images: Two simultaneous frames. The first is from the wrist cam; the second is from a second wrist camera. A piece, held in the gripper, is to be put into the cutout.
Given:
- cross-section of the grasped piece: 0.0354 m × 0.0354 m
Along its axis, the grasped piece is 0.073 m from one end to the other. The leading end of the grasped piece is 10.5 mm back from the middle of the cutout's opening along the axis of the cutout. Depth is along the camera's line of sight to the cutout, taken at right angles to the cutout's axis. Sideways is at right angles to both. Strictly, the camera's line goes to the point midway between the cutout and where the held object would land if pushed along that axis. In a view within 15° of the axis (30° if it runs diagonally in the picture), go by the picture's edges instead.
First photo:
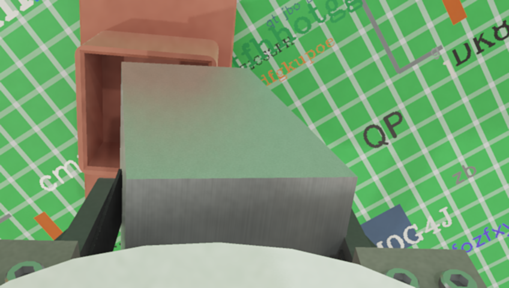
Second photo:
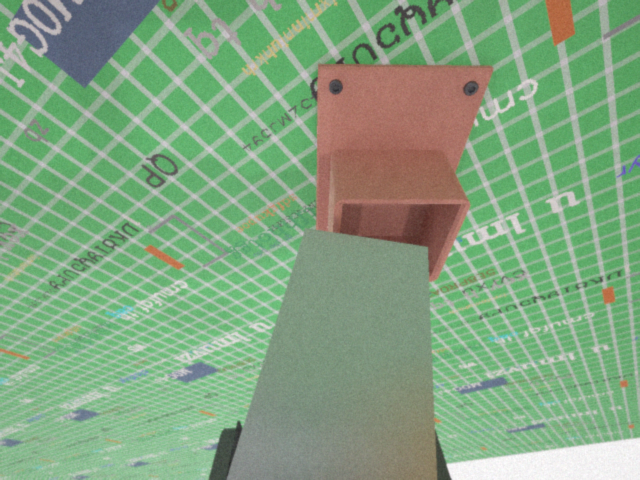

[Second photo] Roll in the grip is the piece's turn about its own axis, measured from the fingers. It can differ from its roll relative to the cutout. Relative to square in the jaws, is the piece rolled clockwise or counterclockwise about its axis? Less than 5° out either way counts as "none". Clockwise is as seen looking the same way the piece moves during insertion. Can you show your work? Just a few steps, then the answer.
Across its tip, its midline runs from (305, 265) to (413, 283)
Square in the fingers, that would run from (305, 267) to (413, 282)
So it's rolled about 3° clockwise
Final answer: none
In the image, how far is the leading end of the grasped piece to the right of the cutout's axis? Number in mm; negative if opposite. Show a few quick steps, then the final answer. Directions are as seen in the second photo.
Tip at (358, 274), cutout at (392, 246)
Gap along the axis ≈ 10.5 mm
Pushed straight in, it lands at (355, 250)
Its miss has a component of 36.9 px left
Scale that way ≈ 2.92 px/mm
Offset = 36.9 / 2.92 = 12.6 mm
Final answer: -12.6
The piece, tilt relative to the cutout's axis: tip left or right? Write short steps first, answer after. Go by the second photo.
Tip at (358, 274)
50 mm back along its center line: (334, 447)
If it were straight, that would be at (379, 451)
The difference has a component of 43.2 px left
At about 4.4 px/mm, that's 43.2 / 4.4 = 9.8 mm
Its tail end leans asin(9.8 / 50) = 11° that way, so its tip points right
Final answer: right
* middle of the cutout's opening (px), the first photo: (145, 117)
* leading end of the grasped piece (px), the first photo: (183, 125)
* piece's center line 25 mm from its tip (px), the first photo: (195, 159)
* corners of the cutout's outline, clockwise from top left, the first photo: (83, 53), (208, 64), (201, 174), (86, 167)
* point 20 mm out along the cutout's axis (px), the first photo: (134, 140)
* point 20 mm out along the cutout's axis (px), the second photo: (403, 295)
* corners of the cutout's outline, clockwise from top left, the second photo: (342, 205), (462, 206), (431, 278), (336, 278)
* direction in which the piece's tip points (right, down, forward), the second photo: [0.19, -0.72, 0.67]
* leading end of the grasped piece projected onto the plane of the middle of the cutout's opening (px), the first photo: (186, 113)
